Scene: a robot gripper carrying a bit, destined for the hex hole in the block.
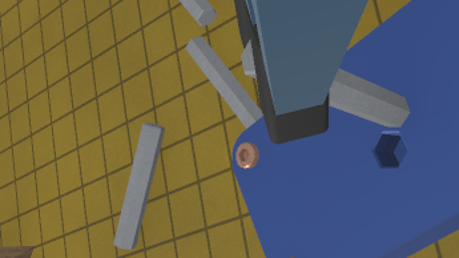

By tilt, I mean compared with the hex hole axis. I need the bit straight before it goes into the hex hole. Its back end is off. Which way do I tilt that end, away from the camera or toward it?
Toward the camera.
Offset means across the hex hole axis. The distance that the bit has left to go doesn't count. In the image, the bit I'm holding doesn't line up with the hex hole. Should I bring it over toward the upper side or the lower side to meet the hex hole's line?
lower
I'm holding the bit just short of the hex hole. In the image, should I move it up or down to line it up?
down
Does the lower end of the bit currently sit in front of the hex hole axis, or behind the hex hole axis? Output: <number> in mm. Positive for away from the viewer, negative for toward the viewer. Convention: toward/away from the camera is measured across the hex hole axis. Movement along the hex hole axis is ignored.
-1
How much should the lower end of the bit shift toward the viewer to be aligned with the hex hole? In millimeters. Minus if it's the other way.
-1
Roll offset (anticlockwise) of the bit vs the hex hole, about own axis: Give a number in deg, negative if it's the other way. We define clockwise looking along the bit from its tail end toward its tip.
-4
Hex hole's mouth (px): x=389, y=149
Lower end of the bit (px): x=396, y=112
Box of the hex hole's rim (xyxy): [374, 133, 405, 166]
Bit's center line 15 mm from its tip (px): x=344, y=91
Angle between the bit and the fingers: 43 deg
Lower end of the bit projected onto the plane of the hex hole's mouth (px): x=398, y=112
